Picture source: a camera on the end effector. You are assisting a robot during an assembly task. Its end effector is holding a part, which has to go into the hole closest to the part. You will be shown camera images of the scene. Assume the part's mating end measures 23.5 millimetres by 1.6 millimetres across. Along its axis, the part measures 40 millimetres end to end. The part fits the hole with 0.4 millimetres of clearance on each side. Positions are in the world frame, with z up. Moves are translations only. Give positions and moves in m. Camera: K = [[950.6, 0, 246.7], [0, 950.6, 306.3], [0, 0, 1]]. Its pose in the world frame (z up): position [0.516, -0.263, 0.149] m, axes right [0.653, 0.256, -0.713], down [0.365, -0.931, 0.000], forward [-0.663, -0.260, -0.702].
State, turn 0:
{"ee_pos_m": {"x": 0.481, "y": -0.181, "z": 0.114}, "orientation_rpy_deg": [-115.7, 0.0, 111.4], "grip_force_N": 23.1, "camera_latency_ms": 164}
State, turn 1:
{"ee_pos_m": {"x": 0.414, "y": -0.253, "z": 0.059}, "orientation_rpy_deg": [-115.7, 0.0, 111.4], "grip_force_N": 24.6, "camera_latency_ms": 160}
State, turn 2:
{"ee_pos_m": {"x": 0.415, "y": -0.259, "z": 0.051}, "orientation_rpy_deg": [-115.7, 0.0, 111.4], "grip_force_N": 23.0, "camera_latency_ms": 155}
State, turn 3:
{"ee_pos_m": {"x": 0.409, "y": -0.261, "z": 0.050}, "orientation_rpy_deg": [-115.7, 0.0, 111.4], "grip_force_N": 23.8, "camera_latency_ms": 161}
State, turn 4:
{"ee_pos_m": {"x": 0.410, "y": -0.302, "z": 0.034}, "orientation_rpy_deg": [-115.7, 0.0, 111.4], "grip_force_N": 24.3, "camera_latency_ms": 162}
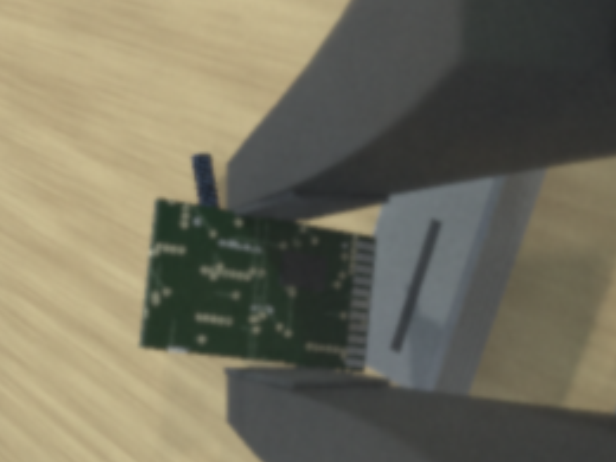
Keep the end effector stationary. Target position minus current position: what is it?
{"x": 0.000, "y": 0.000, "z": 0.000}
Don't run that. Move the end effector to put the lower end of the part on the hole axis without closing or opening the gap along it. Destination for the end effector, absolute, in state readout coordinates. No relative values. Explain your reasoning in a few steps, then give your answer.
Now at {"x": 0.410, "y": -0.302, "z": 0.034}
Move by {"x": 0.004, "y": 0.005, "z": 0.000}
x: 0.410 + 0.004 = 0.414
y: -0.302 + 0.005 = -0.297
z: 0.034 + 0.000 = 0.034
Answer: {"x": 0.414, "y": -0.297, "z": 0.034}
